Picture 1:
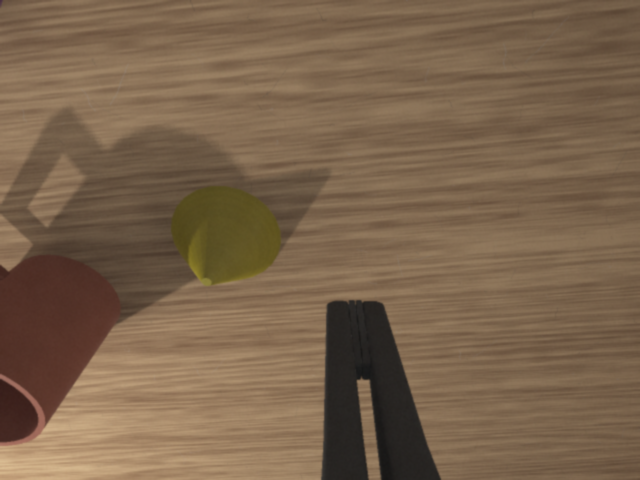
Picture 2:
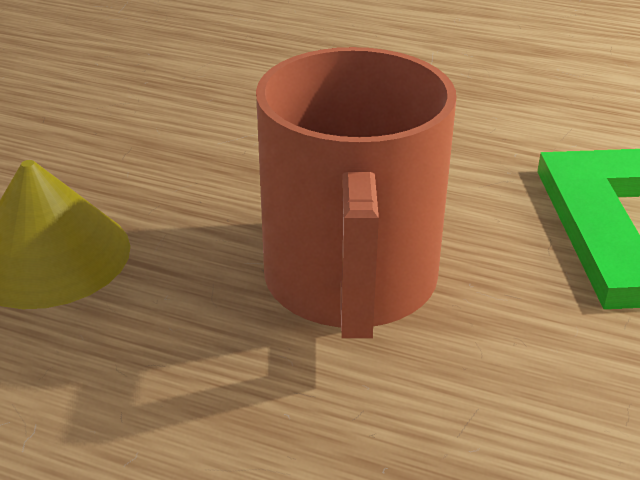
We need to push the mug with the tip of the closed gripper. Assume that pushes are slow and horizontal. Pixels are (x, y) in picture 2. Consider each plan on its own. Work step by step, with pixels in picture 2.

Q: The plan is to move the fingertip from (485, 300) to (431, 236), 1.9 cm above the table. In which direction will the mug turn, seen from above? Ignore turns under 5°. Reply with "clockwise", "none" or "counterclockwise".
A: Center of mass: (353, 207)
Looking along the push, its line passes 3.5 cm right of the center of mass.
Pushing on the right turns it counterclockwise.
Answer: counterclockwise

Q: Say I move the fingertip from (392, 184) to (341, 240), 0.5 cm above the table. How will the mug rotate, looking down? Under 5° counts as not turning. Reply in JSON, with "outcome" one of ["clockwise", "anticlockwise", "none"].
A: Center of mass: (353, 207)
Looking along the push, its line passes 1.4 cm right of the center of mass.
Pushing on the right turns it counterclockwise.
Answer: {"outcome": "anticlockwise"}

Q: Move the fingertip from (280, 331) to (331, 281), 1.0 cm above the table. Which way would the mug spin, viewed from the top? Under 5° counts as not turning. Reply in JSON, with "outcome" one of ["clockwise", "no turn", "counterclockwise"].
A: Center of mass: (353, 207)
Looking along the push, its line passes 0.1 cm right of the center of mass.
That leaves almost no lever to turn it.
Answer: {"outcome": "no turn"}

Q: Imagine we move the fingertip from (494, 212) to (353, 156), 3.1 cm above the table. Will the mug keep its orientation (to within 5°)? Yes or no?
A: Center of mass: (353, 207)
Looking along the push, its line passes 4.3 cm right of the center of mass.
Pushing on the right turns it counterclockwise.
Answer: No

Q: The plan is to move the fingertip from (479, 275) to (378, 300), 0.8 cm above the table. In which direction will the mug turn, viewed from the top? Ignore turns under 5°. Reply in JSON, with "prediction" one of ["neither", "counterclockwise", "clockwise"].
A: Center of mass: (353, 207)
Looking along the push, its line passes 2.7 cm left of the center of mass.
Pushing on the left turns it clockwise.
Answer: {"prediction": "clockwise"}

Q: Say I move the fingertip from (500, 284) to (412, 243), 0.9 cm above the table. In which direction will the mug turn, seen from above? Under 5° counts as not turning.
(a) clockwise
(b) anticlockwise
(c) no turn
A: Center of mass: (353, 207)
Looking along the push, its line passes 2.8 cm right of the center of mass.
Pushing on the right turns it counterclockwise.
Answer: b
